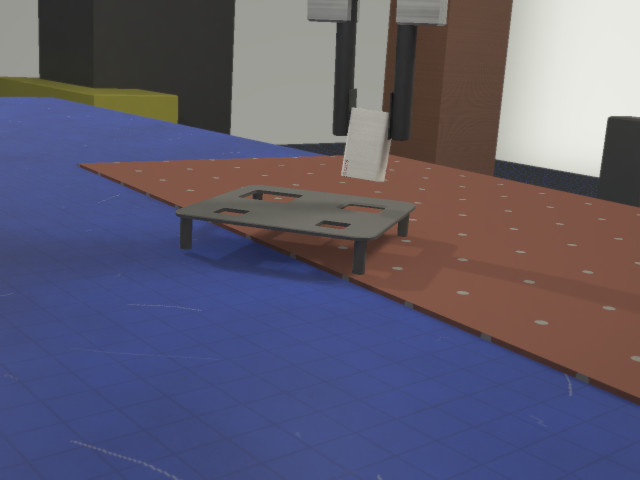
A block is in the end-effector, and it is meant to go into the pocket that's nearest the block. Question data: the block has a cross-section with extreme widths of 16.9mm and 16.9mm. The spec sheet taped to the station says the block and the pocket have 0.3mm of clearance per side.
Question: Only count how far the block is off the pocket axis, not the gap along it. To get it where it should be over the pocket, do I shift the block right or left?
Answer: right

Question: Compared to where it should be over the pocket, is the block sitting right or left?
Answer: left

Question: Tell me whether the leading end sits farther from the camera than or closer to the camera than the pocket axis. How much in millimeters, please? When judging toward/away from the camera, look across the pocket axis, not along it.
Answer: Hard to tell from this view: probably between 5.0 mm closer and 5.0 mm farther. I'd look again from closer, or from another side.

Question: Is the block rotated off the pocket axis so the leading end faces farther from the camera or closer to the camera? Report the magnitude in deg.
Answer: closer, 7°

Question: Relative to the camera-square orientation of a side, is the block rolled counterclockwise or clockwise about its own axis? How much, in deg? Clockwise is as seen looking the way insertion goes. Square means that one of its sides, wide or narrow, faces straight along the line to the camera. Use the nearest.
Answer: clockwise, 13°

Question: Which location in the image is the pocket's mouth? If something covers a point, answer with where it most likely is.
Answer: (362, 207)

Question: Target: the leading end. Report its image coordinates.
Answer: (362, 178)

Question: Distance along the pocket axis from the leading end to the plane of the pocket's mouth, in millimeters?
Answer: 12.9 mm

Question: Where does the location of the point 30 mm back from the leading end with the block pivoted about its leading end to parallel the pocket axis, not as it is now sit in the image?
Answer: (367, 111)

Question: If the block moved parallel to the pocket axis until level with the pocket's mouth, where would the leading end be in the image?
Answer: (360, 207)

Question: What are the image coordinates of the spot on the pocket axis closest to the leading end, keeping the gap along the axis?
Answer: (364, 178)
